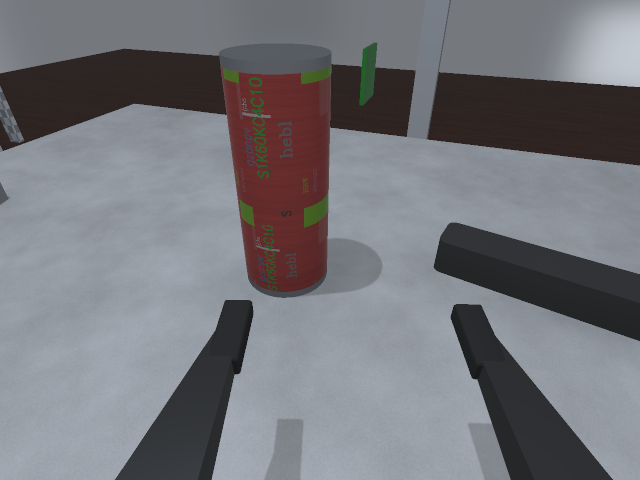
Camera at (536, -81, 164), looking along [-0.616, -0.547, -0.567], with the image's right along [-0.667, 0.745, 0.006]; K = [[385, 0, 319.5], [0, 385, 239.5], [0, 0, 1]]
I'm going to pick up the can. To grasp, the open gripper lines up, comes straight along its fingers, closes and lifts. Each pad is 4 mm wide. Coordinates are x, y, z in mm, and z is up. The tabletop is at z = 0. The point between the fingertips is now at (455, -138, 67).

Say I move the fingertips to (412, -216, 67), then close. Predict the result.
A finger catches its edge, and pushes it aside.

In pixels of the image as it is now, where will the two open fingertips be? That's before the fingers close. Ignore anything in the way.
(221, 195) and (352, 197)

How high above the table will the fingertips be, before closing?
67 mm
